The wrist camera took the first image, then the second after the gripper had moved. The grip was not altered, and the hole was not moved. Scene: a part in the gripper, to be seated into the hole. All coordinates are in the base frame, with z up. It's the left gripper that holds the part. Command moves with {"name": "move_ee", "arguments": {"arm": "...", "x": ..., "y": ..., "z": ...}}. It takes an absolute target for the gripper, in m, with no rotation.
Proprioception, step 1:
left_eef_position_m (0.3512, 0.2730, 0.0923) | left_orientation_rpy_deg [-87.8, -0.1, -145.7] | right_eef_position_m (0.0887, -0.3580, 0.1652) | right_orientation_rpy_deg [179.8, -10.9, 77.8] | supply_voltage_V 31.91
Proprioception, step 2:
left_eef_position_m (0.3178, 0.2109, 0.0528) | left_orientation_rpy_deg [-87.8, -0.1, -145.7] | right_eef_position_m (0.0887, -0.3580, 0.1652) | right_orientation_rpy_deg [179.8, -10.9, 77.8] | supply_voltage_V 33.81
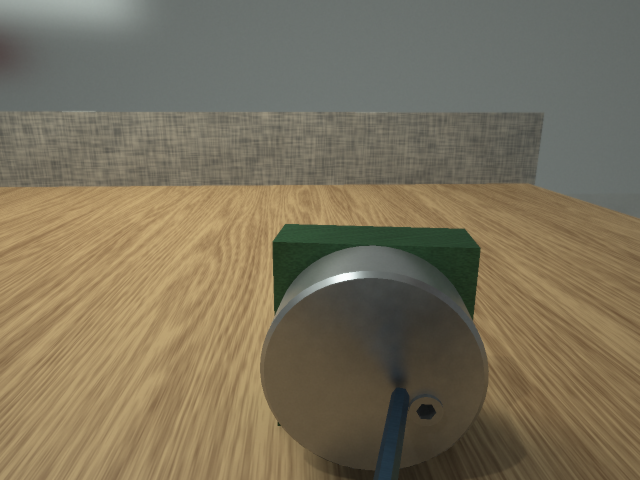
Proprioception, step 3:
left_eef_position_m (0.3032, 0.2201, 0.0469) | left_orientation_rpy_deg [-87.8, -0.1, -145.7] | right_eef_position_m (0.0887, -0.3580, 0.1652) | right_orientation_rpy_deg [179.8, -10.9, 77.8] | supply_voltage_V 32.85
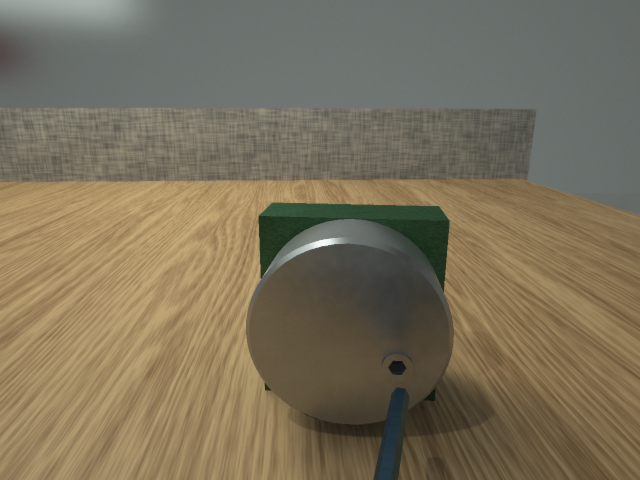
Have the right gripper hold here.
{"name": "move_ee", "arguments": {"arm": "right", "x": 0.0887, "y": -0.3580, "z": 0.1652}}
